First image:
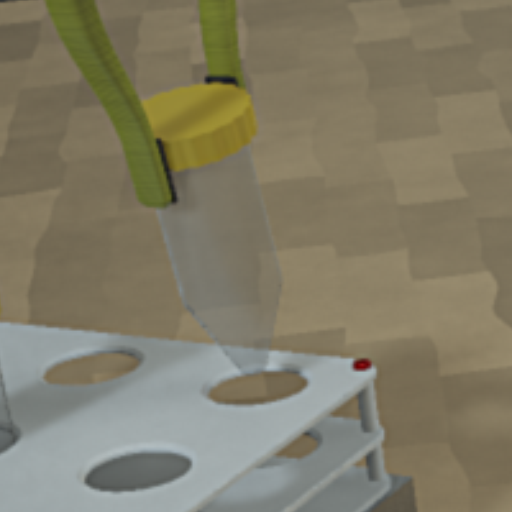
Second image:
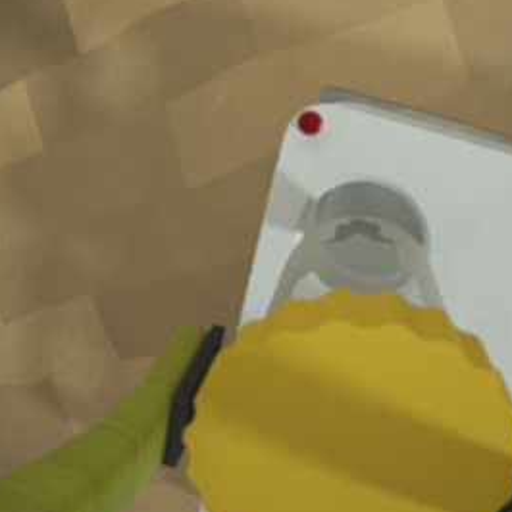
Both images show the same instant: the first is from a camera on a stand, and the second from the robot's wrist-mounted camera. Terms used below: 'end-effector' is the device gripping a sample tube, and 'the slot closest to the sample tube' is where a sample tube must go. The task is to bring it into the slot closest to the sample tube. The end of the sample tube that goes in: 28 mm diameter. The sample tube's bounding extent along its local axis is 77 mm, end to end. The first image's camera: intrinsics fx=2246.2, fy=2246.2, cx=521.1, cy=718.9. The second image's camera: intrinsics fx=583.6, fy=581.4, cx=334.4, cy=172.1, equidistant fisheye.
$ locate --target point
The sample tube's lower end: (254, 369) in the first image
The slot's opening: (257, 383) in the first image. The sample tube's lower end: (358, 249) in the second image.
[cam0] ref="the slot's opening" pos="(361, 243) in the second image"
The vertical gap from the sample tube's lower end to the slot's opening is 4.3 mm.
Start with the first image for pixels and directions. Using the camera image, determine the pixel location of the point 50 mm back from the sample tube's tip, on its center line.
(210, 206)
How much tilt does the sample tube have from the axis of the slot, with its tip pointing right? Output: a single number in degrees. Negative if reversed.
5
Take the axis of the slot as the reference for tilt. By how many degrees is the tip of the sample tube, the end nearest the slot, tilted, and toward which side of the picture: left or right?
5° to the right
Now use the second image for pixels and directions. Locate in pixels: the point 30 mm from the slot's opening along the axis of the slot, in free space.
(334, 284)
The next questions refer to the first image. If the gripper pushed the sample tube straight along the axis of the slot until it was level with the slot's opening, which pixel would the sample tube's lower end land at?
(256, 384)
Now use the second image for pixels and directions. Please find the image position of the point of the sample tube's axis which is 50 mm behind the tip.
(356, 354)
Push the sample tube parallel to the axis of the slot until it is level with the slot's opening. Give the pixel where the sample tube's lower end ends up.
(361, 244)
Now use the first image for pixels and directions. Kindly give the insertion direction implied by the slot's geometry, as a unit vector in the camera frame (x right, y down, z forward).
[0.09, 0.86, 0.50]
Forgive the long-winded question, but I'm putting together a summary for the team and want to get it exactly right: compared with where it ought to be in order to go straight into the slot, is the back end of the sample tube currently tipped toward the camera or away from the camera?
Toward
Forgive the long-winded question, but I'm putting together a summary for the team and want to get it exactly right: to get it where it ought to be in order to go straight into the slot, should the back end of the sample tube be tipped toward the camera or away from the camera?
Away
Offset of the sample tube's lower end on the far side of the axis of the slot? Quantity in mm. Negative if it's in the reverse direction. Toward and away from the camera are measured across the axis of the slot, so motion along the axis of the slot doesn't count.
0.0
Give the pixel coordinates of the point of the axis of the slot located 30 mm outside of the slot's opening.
(241, 281)
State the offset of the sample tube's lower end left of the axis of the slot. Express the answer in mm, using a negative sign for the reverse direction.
0.3
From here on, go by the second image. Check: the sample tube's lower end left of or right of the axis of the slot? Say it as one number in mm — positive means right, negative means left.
0.1
